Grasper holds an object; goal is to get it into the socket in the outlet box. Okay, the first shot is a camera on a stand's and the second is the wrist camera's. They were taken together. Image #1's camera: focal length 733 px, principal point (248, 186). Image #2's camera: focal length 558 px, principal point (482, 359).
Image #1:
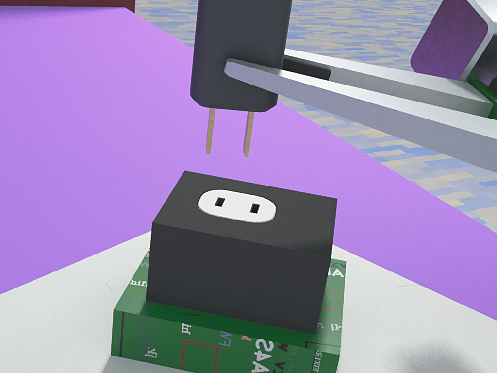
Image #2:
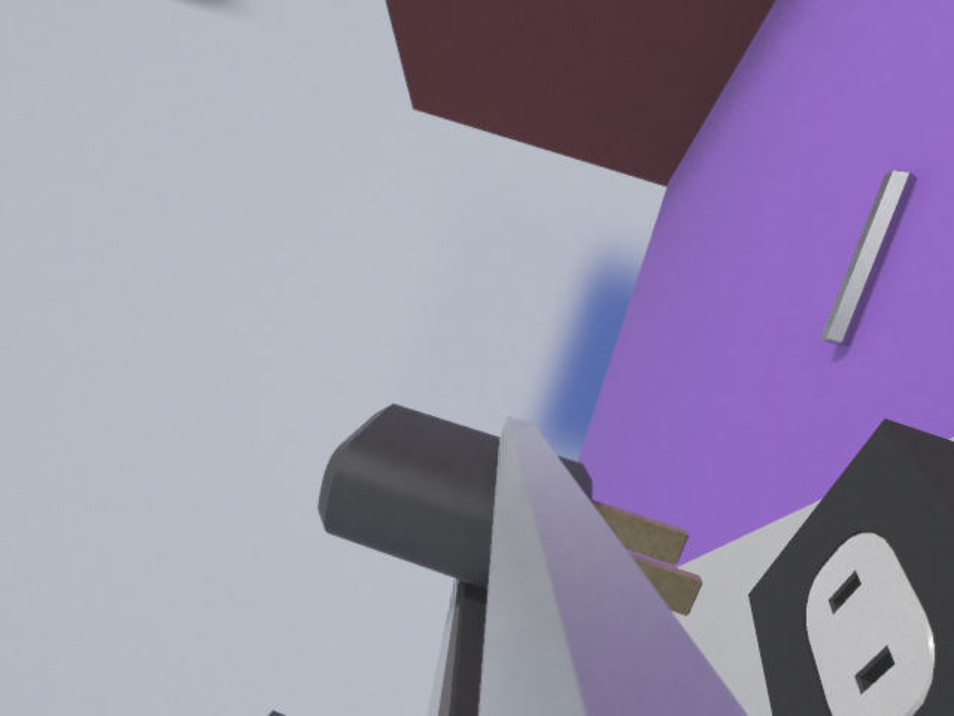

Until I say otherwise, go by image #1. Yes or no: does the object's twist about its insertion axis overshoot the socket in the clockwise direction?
No

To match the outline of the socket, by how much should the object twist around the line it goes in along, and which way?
Clockwise, 13.6°.

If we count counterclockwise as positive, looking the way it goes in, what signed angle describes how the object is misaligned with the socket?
13.6°

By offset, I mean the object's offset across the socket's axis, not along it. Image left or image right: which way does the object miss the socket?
Image left

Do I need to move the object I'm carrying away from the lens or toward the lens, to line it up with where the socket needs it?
I need to move it away from the lens.

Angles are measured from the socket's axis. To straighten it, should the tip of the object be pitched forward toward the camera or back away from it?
The tip should be pitched forward toward the camera.

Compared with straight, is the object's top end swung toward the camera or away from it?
The top end is swung toward the camera.

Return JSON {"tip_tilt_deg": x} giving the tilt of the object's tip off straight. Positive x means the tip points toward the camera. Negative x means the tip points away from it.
{"tip_tilt_deg": -2.7}
